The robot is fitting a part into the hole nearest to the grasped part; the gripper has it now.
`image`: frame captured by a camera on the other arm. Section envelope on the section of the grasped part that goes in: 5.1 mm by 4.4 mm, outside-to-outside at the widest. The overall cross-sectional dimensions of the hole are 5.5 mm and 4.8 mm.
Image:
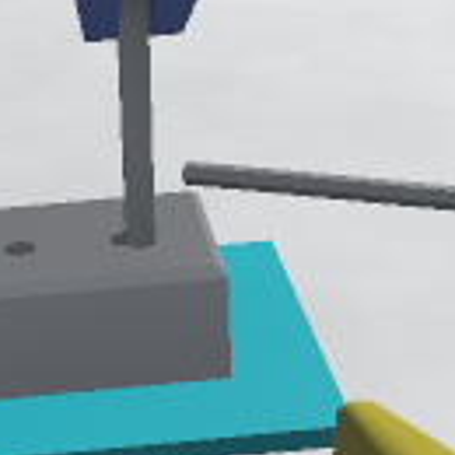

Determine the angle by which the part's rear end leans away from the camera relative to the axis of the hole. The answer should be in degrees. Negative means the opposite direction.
-3
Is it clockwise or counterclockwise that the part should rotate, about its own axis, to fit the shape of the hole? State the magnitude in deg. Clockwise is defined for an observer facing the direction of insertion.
Hard to tell from this view: probably between 23° clockwise and 28° counterclockwise. I'd look again from closer, or from another side.
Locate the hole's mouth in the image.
(126, 238)
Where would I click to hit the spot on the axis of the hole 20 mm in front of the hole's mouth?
(119, 120)
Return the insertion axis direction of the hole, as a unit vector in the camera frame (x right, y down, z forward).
[0.07, 0.89, 0.46]
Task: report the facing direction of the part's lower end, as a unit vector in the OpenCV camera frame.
[0.05, 0.86, 0.50]
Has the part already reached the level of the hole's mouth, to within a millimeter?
Yes
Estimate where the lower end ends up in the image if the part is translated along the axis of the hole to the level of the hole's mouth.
(140, 243)
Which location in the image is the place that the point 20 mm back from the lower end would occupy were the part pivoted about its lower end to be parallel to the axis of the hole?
(134, 122)
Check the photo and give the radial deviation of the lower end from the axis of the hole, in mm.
2.9
